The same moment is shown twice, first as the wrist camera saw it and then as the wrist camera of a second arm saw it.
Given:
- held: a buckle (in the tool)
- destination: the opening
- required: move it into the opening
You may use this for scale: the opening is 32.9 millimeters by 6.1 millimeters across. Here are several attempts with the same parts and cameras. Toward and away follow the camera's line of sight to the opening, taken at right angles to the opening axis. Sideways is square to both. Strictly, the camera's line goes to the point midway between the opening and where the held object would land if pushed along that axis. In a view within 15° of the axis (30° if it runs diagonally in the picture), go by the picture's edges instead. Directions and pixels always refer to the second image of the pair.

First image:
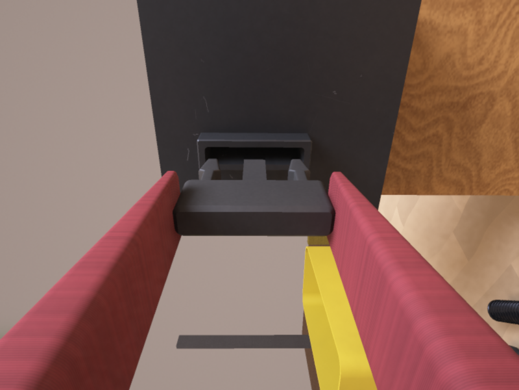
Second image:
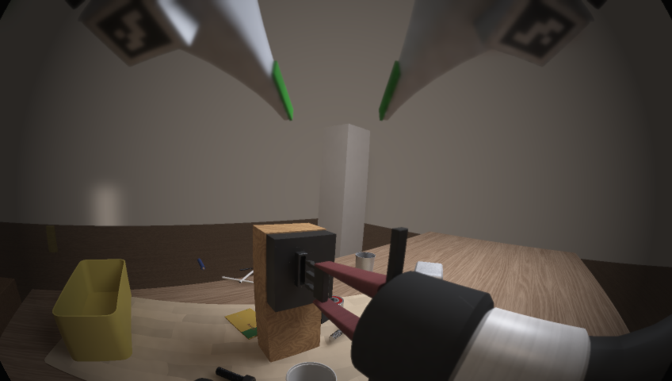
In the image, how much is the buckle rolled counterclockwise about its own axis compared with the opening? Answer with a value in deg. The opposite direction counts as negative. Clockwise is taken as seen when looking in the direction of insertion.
0

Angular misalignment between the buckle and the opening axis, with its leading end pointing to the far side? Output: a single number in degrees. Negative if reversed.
0

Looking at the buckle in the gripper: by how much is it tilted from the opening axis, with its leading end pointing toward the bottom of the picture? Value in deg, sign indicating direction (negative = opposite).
0

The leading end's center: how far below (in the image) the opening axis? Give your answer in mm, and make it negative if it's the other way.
0.0
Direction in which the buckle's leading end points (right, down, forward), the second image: [-0.62, -0.07, 0.79]

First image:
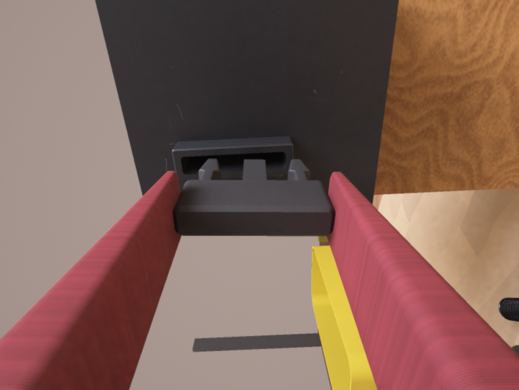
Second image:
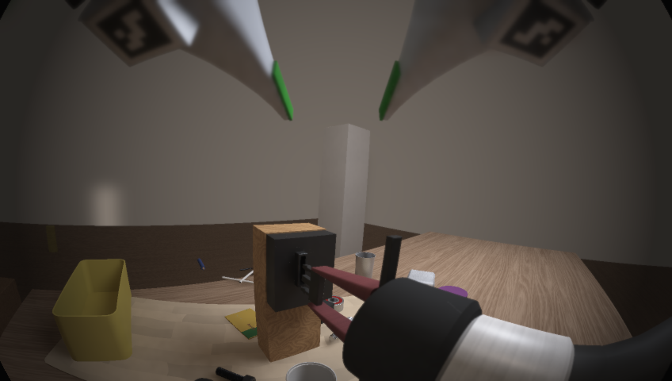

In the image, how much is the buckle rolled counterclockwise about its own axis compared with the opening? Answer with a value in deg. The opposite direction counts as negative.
-3

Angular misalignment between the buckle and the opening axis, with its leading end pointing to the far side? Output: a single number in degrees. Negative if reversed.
0

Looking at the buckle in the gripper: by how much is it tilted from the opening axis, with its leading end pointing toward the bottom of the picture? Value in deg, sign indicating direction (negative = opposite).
0

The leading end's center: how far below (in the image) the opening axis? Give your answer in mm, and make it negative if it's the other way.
5.3
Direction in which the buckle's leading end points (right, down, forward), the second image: [-0.62, -0.07, 0.79]

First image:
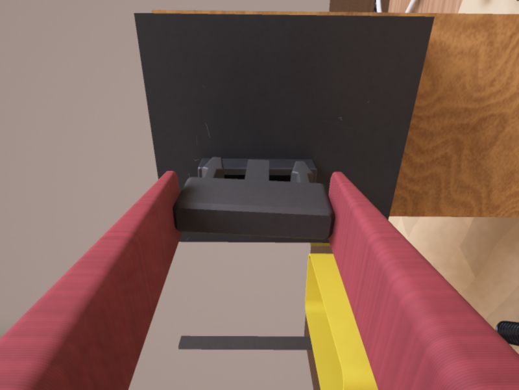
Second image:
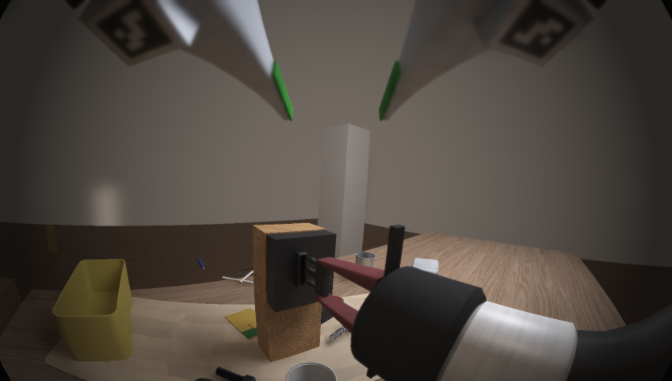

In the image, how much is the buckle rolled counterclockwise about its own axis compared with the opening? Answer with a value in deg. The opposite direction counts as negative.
-2

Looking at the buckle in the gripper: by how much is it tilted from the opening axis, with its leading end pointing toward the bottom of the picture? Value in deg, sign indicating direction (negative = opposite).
2

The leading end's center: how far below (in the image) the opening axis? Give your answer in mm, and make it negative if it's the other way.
-3.7
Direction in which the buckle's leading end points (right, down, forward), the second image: [-0.62, -0.03, 0.79]

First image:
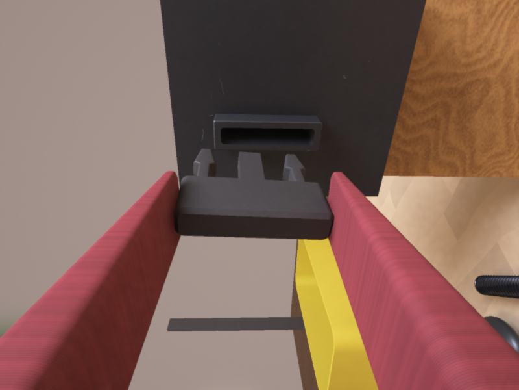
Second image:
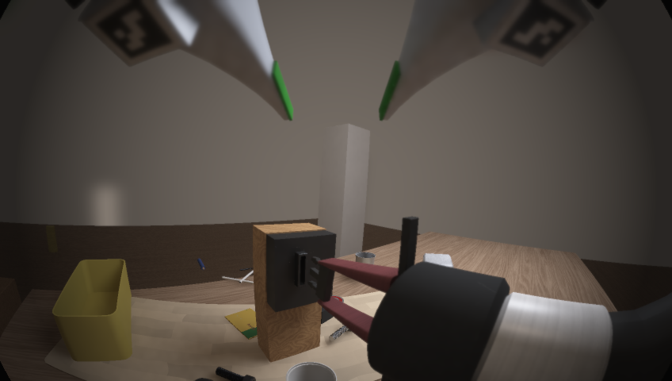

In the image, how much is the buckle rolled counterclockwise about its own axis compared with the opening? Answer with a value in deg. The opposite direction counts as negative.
-4

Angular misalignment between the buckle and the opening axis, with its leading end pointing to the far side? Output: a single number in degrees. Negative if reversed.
2

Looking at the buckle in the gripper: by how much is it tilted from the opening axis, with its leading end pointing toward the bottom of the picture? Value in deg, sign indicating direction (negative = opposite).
-4

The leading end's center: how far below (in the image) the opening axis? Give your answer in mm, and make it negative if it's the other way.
-5.1
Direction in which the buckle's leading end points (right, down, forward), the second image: [-0.56, -0.11, 0.82]

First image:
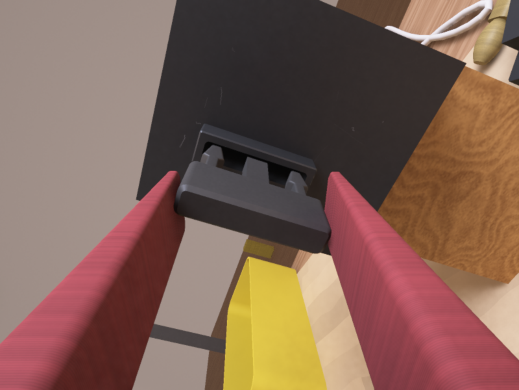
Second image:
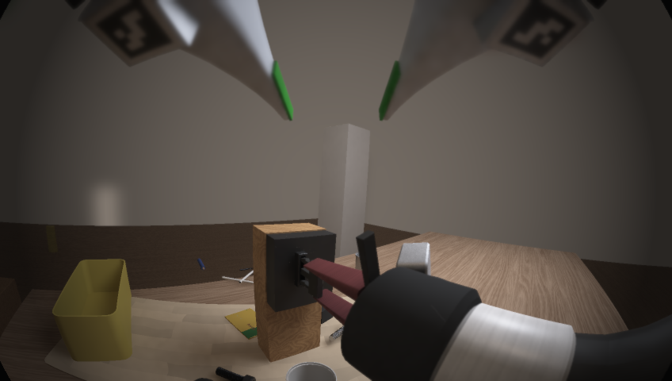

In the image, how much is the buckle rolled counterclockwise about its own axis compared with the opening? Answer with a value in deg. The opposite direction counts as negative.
0

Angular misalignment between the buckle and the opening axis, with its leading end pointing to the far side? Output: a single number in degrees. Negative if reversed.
0

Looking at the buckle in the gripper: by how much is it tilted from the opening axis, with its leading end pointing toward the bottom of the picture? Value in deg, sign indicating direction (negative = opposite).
0

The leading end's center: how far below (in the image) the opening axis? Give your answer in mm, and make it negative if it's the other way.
0.0
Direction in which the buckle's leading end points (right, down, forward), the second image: [-0.62, -0.07, 0.79]

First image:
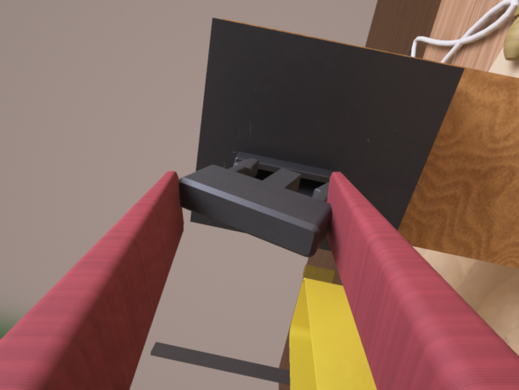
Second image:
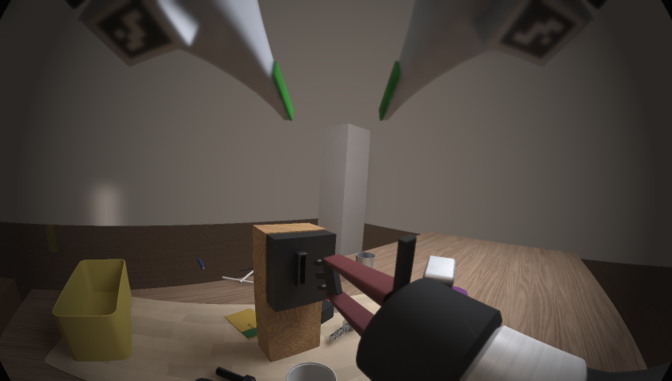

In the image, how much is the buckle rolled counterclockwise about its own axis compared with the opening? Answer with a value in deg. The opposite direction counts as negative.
1

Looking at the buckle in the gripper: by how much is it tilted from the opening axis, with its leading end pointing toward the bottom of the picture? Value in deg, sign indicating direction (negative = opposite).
16

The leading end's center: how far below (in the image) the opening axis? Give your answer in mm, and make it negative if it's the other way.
-4.2
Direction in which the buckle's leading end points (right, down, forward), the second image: [-0.59, 0.28, 0.75]
